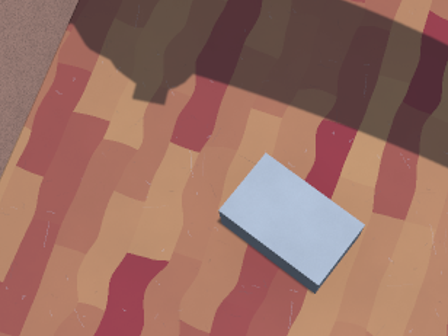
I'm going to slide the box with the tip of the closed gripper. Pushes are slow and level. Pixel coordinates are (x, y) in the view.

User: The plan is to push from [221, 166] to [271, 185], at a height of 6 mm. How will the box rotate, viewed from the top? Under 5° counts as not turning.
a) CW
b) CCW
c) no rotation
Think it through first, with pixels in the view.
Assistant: In the view, it goes mostly right.
The center of mass is at [290, 224].
The push's line passes above the center of mass.
Pushing right, above the center of mass, turns it clockwise.
Answer: a
